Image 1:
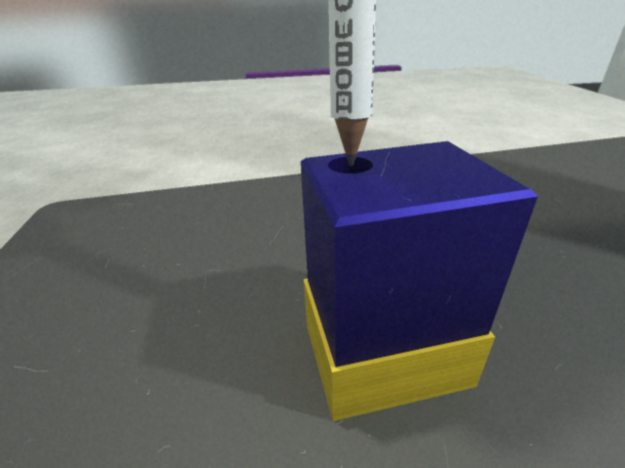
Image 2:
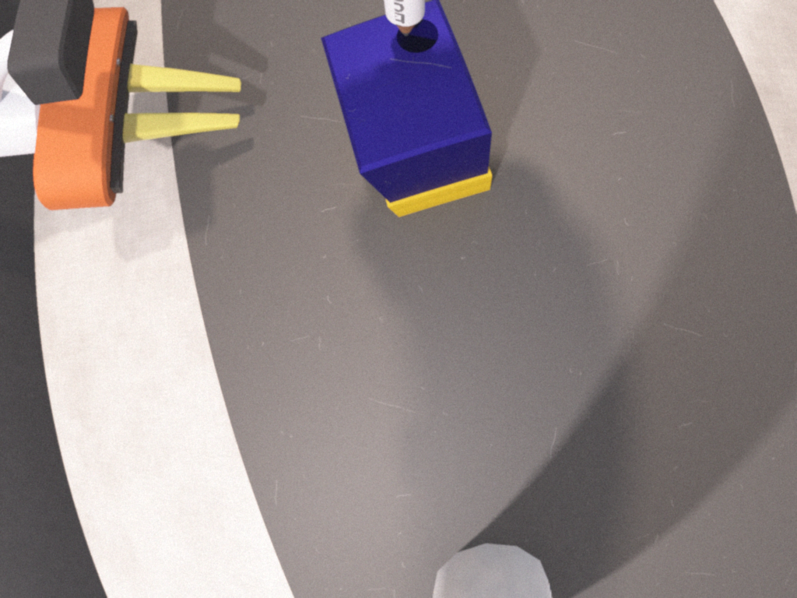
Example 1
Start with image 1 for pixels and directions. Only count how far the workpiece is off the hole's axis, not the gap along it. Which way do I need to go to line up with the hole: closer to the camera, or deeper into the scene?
Deeper into the scene.
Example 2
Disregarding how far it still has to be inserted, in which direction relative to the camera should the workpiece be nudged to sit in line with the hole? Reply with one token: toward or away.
away
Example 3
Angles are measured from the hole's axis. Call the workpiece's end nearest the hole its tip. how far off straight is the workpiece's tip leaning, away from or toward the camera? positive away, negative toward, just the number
-7°
